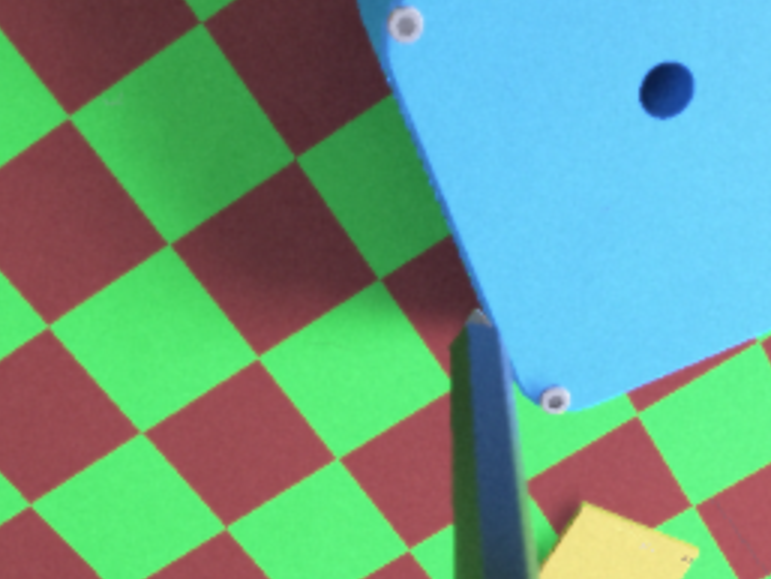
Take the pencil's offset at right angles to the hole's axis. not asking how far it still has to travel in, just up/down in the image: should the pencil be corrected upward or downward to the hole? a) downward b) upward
b
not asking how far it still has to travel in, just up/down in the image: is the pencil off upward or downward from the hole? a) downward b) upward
a
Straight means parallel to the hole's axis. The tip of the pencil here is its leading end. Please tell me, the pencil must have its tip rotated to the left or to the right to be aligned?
To the left.
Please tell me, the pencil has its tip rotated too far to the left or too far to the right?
Too far to the right.
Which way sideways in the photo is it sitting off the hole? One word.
left
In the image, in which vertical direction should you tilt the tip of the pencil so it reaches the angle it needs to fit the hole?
Up
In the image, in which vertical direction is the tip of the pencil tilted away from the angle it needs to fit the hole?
Down
